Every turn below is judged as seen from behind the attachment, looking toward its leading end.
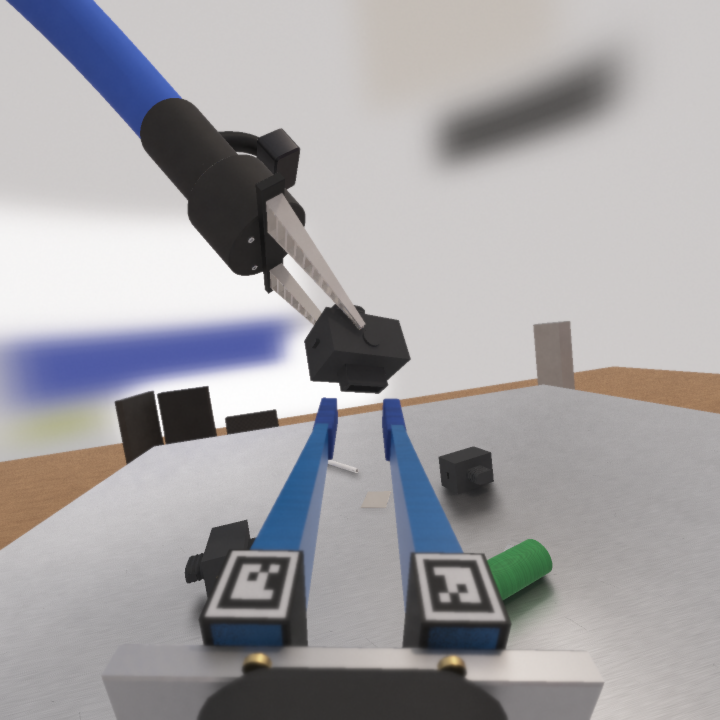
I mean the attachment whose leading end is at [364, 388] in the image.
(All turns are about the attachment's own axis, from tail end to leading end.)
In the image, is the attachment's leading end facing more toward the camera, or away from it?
Toward

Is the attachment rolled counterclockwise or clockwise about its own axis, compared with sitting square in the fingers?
Counterclockwise
